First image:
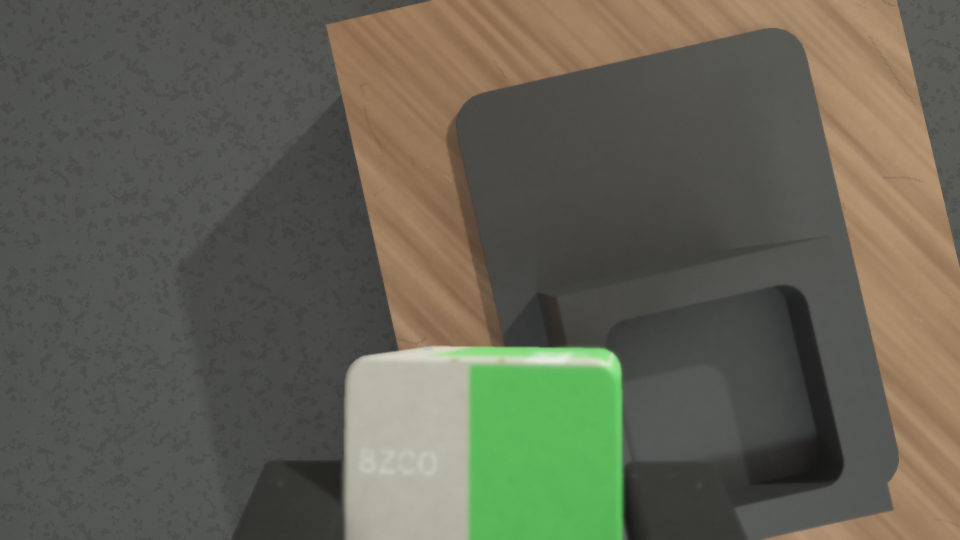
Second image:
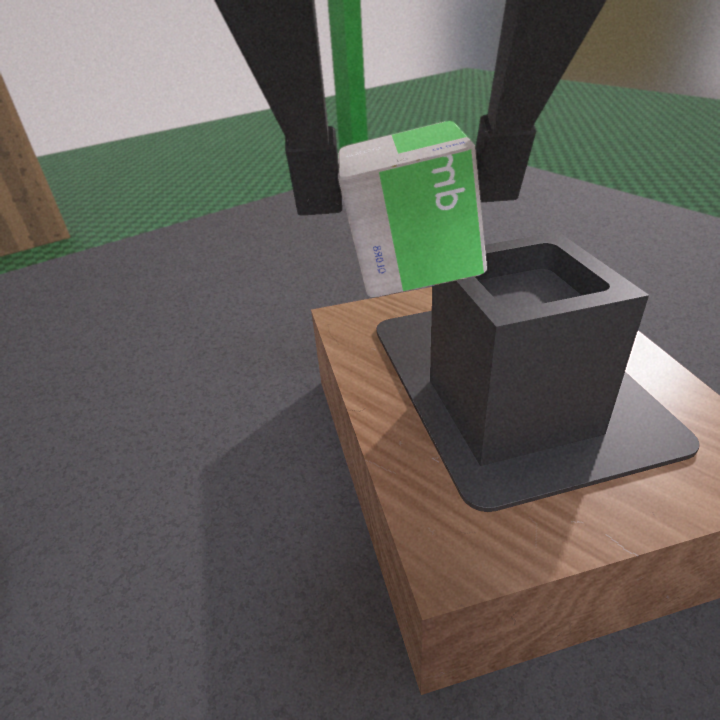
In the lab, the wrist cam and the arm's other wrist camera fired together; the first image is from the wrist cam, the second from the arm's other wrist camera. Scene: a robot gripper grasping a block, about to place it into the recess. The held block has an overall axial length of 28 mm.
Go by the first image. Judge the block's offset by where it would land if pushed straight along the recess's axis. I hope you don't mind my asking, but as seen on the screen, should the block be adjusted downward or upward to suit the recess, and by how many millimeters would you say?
Upward, 5 mm

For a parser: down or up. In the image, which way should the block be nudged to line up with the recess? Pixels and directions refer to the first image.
up

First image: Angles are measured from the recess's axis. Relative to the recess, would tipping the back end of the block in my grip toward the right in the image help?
Yes

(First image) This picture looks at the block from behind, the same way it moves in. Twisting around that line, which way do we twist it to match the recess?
Counterclockwise.

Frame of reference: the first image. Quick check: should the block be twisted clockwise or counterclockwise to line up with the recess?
counterclockwise

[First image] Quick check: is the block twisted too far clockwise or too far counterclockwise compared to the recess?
clockwise

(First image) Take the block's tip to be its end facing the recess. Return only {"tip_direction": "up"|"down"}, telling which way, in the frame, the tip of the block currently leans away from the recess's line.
{"tip_direction": "down"}

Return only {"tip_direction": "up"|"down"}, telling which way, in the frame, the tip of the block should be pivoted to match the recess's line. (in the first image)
{"tip_direction": "up"}

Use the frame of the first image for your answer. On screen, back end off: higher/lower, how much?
Higher, 3°

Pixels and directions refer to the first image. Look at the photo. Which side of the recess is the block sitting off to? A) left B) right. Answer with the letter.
A

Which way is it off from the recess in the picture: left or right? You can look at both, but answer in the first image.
Left

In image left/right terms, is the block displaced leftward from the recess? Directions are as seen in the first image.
Yes
